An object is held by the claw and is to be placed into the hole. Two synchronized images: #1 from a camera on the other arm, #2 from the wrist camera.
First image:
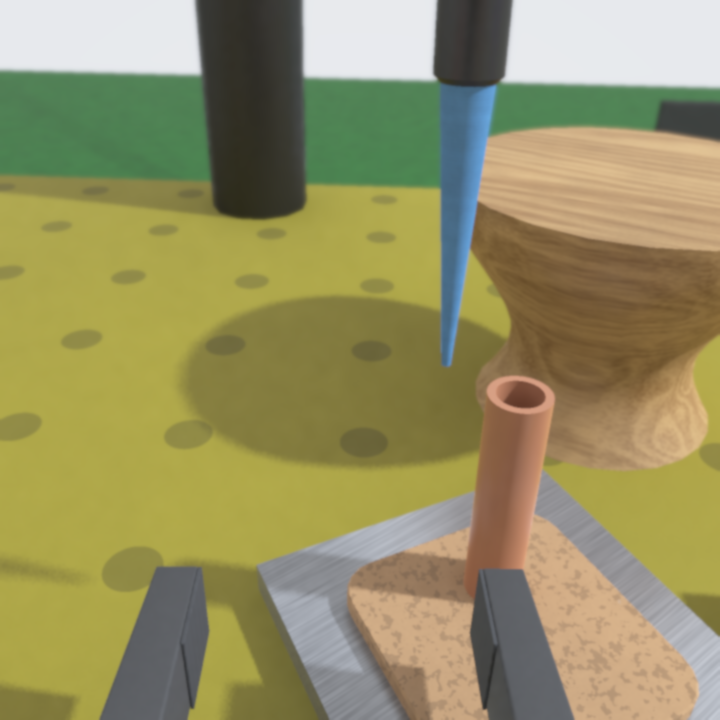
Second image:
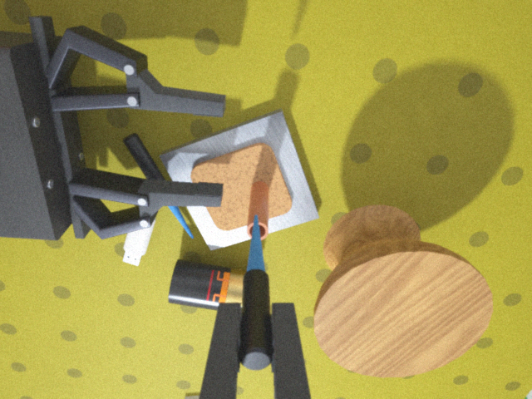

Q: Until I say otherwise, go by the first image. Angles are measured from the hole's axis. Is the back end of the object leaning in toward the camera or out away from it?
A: away
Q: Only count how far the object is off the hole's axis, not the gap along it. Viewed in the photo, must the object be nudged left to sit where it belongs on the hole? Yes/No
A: No
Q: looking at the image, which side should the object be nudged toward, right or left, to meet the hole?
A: right
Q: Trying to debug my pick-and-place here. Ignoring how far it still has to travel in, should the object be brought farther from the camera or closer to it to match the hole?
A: Farther
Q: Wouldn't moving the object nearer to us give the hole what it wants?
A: No
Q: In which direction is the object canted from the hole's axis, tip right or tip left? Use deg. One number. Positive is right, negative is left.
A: 0
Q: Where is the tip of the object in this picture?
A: [445, 364]
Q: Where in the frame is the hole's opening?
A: [520, 394]
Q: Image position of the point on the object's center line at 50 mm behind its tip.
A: [470, 56]
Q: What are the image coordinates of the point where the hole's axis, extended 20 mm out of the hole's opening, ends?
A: [535, 295]
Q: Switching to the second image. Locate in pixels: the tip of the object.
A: [256, 216]
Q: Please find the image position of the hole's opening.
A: [257, 231]
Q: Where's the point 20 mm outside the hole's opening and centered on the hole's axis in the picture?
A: [256, 253]
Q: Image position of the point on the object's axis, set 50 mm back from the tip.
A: [256, 283]
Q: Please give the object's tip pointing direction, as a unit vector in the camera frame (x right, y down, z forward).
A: [-0.02, -0.49, 0.87]
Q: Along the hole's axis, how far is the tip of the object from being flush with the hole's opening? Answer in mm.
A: 7 mm
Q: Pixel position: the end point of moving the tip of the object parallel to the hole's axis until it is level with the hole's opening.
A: [256, 208]
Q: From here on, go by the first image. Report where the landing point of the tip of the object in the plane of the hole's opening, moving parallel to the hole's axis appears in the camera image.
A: [442, 398]
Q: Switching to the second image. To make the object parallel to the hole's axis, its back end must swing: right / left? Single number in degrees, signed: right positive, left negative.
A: -2
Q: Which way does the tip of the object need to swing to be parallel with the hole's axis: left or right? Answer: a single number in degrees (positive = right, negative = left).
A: +2
